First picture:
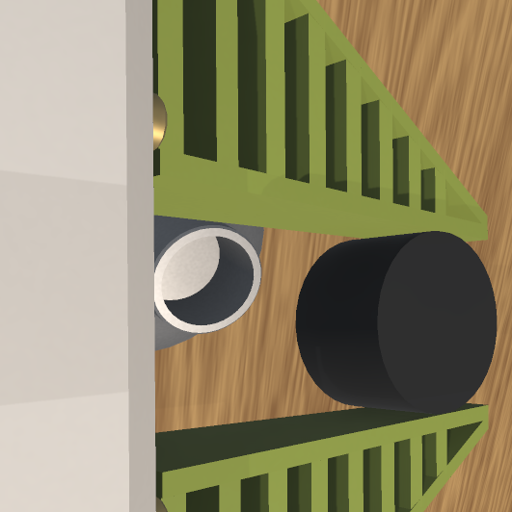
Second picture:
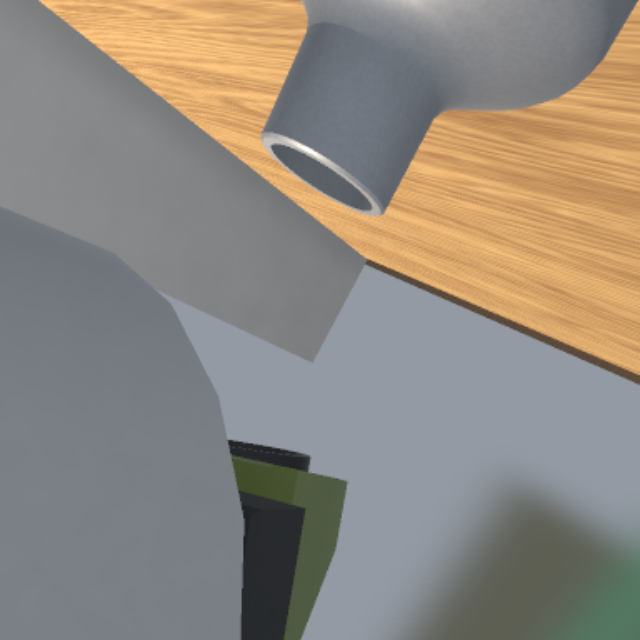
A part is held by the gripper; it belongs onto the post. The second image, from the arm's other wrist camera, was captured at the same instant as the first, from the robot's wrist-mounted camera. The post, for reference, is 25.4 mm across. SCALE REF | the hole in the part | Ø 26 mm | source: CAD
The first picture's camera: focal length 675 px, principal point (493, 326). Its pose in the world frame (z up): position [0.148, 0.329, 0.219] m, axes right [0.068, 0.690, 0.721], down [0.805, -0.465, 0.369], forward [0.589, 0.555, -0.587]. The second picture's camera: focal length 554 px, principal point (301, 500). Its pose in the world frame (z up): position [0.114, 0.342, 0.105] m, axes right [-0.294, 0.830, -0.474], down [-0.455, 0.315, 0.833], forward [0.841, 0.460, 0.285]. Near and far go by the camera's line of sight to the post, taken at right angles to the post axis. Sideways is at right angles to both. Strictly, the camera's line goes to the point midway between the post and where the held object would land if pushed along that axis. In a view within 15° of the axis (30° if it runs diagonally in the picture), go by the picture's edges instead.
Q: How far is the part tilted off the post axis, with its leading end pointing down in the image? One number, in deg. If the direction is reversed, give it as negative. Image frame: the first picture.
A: 20.7

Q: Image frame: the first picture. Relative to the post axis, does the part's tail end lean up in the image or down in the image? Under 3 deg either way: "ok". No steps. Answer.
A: Up
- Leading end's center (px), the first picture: (362, 322)
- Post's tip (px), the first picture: (209, 281)
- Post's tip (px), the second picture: (322, 179)
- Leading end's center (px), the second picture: (239, 444)
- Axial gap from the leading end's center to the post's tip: 49.7 mm
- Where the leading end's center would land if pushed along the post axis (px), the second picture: (365, 198)
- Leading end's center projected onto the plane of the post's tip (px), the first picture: (224, 239)
